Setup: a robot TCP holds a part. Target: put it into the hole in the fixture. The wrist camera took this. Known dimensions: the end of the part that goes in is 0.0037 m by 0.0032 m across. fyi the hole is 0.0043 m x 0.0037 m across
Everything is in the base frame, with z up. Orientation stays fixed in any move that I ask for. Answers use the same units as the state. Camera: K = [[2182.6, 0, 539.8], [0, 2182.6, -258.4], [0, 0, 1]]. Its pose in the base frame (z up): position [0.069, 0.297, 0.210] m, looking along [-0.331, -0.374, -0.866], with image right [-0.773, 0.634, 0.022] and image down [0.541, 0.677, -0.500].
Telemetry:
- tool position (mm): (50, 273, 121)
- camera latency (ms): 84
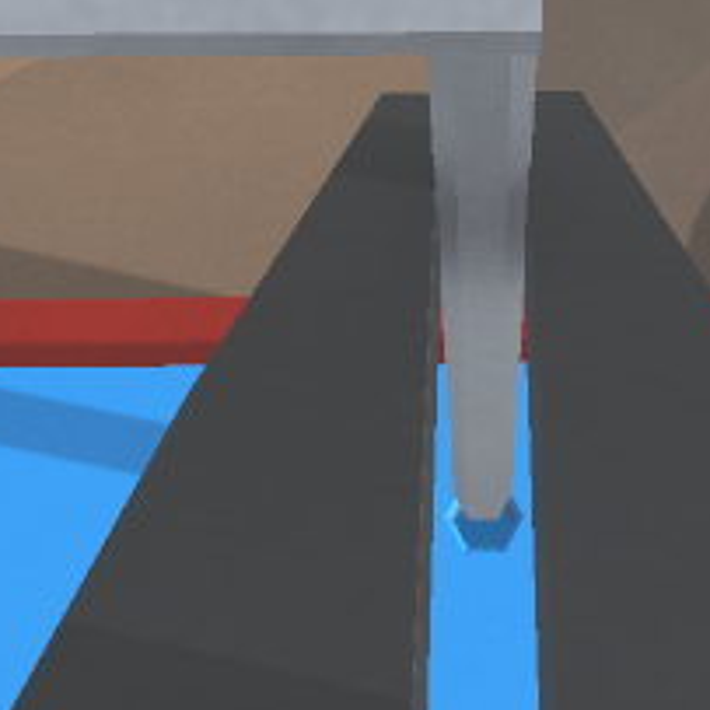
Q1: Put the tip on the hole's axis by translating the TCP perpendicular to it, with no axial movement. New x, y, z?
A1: (50, 273, 121)
